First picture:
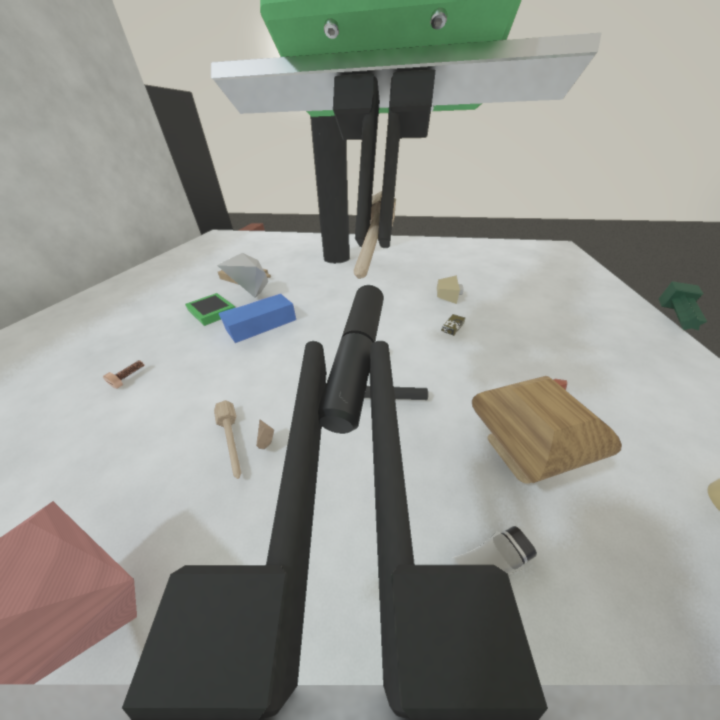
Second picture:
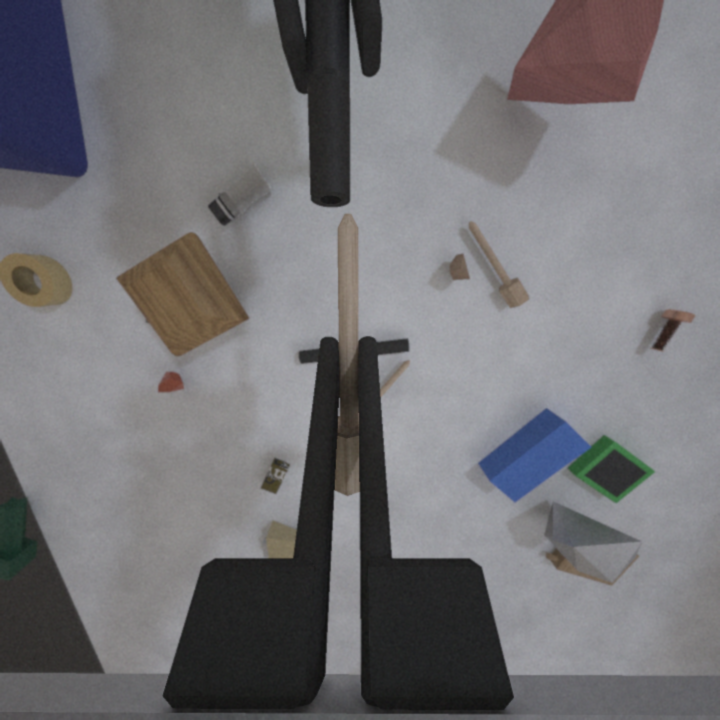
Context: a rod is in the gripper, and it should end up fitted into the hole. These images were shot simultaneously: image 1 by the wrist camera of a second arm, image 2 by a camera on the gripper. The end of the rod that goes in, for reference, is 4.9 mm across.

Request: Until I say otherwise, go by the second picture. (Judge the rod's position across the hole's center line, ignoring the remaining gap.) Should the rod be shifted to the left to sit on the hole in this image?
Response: Yes
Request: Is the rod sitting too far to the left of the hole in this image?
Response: No
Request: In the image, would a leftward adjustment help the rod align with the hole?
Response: Yes
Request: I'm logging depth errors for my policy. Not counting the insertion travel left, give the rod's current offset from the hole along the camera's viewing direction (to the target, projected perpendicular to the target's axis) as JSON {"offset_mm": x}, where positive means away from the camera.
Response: {"offset_mm": -5}
